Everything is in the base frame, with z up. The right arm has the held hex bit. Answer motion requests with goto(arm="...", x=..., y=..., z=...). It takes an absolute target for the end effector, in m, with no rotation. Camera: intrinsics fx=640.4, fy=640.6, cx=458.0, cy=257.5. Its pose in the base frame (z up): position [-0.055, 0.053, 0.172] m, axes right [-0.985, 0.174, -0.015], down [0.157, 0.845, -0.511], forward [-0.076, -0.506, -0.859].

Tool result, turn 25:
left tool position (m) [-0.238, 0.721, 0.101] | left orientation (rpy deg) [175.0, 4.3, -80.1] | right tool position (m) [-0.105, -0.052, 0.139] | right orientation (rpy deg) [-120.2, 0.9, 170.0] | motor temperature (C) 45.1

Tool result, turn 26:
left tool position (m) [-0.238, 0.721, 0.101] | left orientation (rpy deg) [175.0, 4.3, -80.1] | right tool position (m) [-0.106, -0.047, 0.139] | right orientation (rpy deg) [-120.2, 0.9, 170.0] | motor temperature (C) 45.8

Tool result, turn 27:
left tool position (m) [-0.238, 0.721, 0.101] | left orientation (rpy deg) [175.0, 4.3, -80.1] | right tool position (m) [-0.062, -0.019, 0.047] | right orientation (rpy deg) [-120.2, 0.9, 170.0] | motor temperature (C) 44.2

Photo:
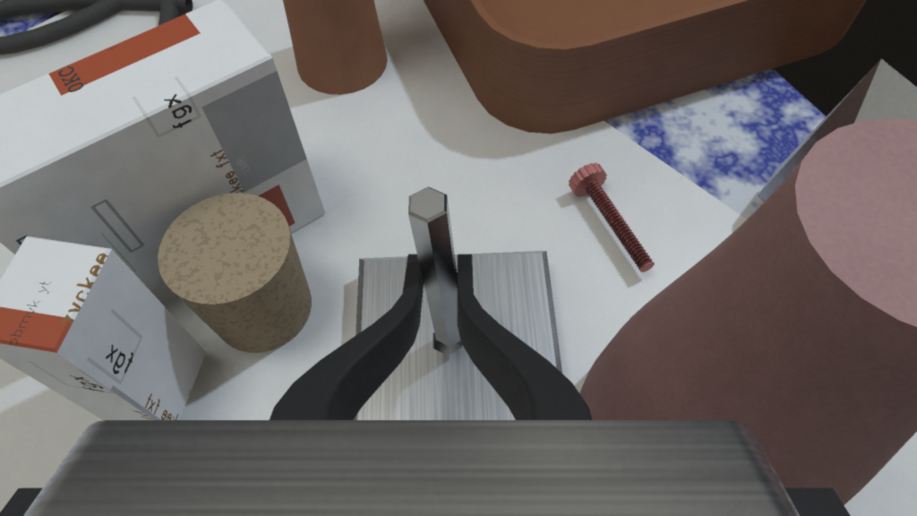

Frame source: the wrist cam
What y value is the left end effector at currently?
0.721
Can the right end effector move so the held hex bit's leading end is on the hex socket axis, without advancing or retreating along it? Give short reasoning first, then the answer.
Now at [-0.062, -0.019, 0.047]
Move by [0.001, -0.001, 0.000]
x: -0.062 + 0.001 = -0.061
y: -0.019 - 0.001 = -0.020
z: 0.047 + 0.000 = 0.047
=> goto(arm="right", x=-0.061, y=-0.020, z=0.047)
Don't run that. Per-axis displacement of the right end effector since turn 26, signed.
[0.044, 0.028, -0.092]
